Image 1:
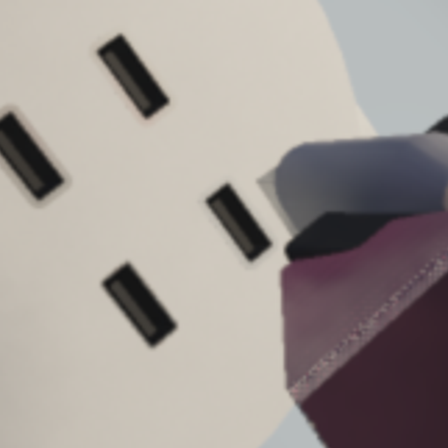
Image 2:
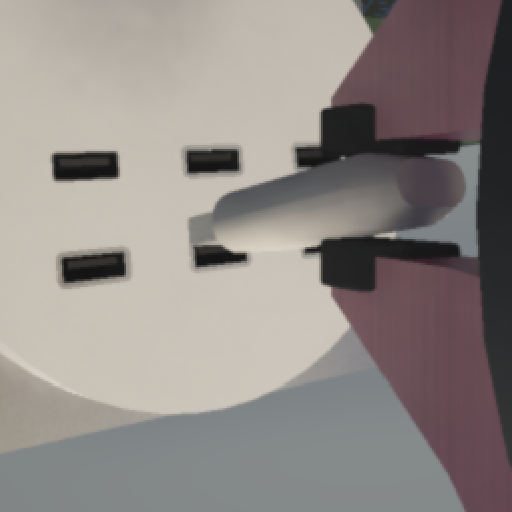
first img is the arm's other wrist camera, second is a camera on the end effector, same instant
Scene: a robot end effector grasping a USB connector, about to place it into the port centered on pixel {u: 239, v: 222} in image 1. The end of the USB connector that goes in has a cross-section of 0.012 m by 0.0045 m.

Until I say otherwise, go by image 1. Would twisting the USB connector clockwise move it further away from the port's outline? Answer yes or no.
Yes

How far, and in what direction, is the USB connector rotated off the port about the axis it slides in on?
3 degrees clockwise

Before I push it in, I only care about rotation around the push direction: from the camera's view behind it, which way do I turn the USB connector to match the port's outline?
Counterclockwise

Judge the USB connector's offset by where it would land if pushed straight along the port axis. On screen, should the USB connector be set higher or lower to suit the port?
lower

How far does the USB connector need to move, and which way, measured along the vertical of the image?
2 mm toward the bottom

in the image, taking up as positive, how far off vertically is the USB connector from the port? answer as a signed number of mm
+2 mm

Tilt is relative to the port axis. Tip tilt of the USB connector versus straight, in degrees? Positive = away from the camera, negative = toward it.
+5°

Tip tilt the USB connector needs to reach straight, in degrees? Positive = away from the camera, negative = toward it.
-5°

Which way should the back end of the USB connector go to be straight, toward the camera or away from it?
Away from the camera, by 5°.

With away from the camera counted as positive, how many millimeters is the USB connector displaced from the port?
-9 mm

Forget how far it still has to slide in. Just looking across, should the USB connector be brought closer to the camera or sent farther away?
farther away
